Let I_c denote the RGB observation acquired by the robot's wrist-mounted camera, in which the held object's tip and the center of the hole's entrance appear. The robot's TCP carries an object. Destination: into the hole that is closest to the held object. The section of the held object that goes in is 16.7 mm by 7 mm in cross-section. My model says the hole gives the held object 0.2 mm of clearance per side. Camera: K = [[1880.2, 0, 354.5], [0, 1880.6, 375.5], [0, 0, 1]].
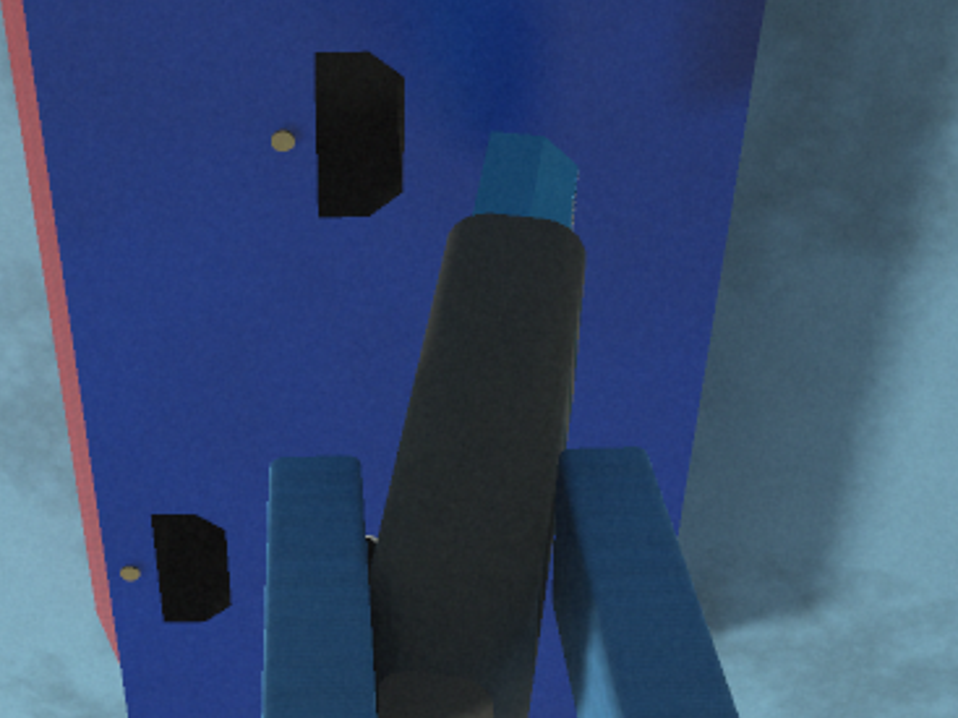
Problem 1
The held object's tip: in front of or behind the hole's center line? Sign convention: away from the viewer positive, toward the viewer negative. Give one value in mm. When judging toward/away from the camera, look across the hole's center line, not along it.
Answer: 2.8
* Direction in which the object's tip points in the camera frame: [0.18, -0.67, 0.72]
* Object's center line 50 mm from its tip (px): (440, 706)

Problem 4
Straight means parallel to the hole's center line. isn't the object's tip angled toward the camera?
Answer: no

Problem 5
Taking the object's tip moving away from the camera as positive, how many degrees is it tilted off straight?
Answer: 2°
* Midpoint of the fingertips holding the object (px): (457, 523)
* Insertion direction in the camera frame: [-0.03, -0.68, 0.73]
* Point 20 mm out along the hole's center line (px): (368, 291)

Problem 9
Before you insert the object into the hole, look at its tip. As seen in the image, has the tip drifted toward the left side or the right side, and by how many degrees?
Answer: The right side, 12 degrees

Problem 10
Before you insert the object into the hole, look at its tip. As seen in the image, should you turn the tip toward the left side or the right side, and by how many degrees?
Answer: The left side, 12 degrees
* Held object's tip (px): (530, 218)
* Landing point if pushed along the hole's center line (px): (518, 145)
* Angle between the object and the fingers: 20°
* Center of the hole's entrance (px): (360, 137)
